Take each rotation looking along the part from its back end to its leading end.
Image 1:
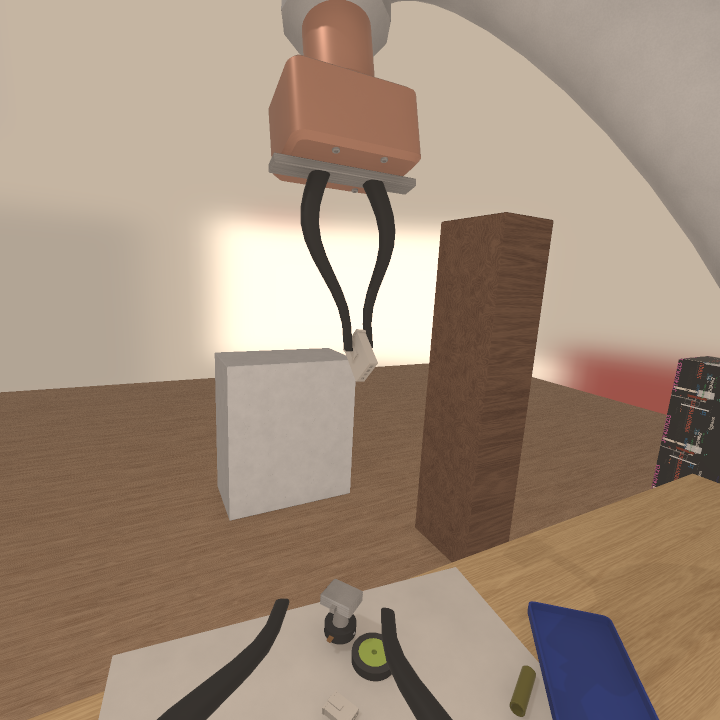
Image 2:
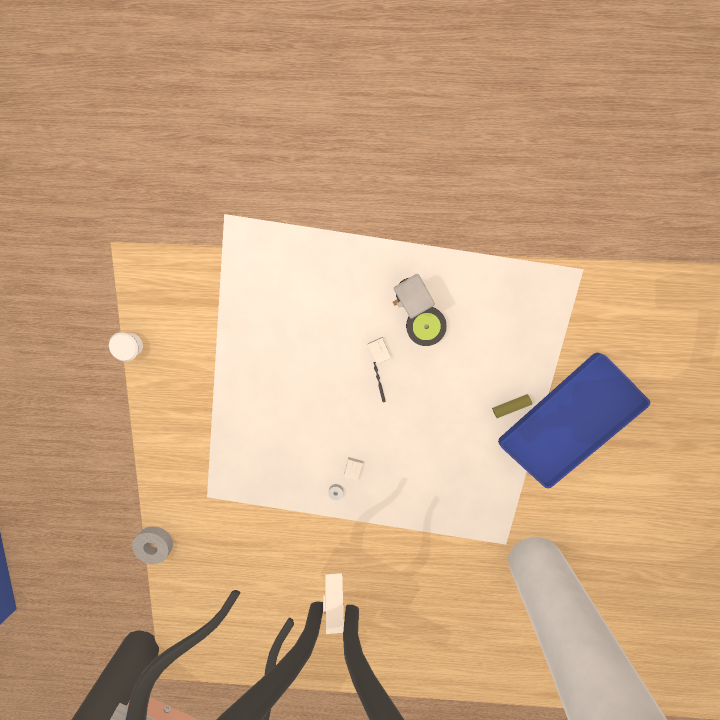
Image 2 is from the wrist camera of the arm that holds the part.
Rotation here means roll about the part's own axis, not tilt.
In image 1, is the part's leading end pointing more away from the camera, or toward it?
Toward

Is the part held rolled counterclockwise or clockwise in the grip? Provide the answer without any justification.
Counterclockwise

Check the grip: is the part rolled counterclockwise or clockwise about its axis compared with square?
Counterclockwise
